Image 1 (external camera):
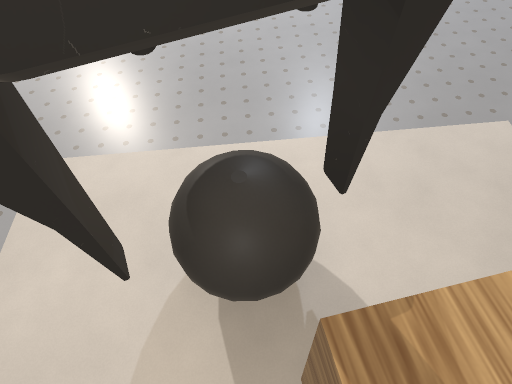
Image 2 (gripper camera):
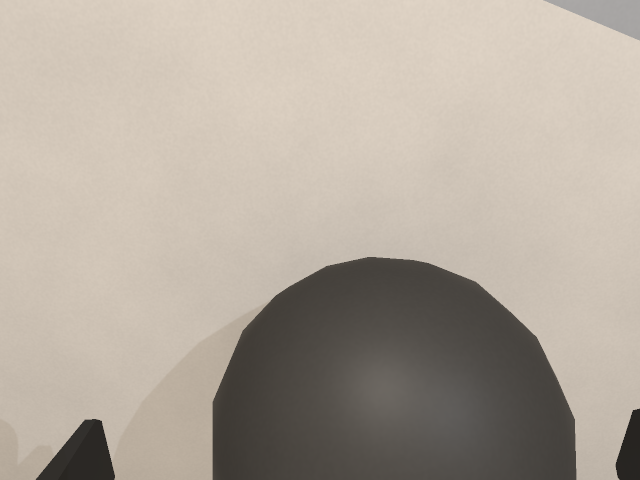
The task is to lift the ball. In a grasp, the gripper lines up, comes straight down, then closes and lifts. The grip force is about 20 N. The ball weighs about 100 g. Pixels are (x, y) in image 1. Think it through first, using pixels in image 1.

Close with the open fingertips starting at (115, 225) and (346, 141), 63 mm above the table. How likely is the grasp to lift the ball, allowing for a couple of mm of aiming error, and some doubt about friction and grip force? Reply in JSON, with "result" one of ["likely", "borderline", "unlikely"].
Way in: clear.
The fingers overlap it by 5 mm from their tips.
They meet a corner or a slope.
That's too steep for friction to hold.
Answer: {"result": "unlikely"}
